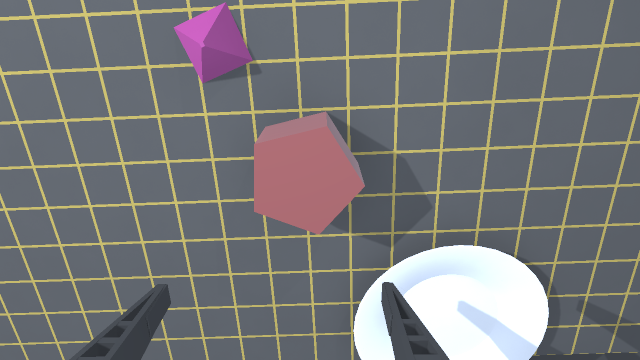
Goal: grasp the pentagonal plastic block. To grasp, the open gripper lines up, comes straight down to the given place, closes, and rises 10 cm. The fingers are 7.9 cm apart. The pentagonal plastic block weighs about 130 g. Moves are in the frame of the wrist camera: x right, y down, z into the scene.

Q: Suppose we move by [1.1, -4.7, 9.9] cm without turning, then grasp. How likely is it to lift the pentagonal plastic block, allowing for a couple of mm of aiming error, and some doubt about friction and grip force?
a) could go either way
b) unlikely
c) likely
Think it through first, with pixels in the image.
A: Open fingertips: [249, 173] and [372, 171]
Their height above the table: 2.6 cm
Way in: clear.
The fingers overlap it by 1.9 cm from their tips.
Width at the pads: 6.5 cm
Once gripped, the pads press on it head-on.
Weight: about 130 g
Center of mass: [305, 169], 0.5 cm horizontally from the middle of where it's gripped
The pads can hold that.
Answer: c

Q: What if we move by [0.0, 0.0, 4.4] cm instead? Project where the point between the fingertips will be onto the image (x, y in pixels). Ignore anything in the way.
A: [285, 265]

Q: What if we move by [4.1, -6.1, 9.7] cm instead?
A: [358, 149]

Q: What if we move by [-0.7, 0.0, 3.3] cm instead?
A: [269, 271]

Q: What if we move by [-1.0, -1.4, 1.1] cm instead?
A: [254, 250]
